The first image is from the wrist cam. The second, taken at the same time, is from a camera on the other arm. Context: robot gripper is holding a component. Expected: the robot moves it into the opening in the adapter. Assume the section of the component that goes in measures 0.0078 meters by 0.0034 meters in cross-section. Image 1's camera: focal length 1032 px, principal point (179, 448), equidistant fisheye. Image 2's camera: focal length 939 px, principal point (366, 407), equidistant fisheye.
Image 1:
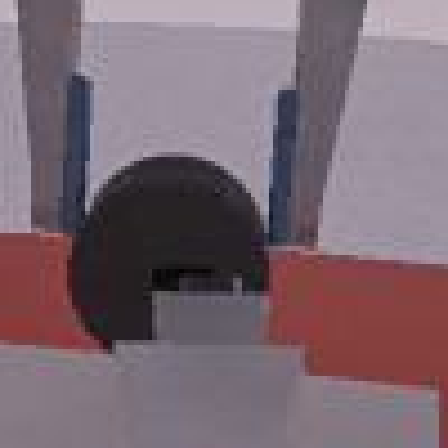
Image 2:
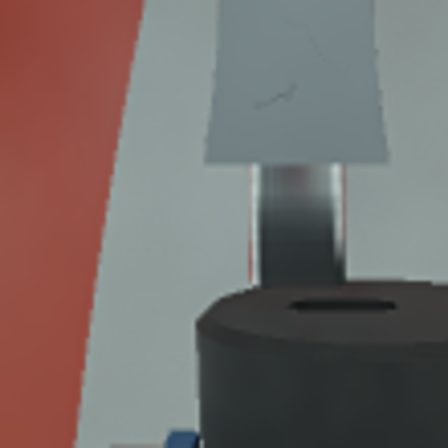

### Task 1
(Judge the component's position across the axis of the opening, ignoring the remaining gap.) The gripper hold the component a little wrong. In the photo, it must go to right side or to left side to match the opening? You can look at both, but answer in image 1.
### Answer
Left side

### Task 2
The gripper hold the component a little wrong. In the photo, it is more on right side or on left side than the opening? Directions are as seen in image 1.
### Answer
Right side

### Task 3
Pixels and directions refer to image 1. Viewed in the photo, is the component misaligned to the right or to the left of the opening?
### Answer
Right
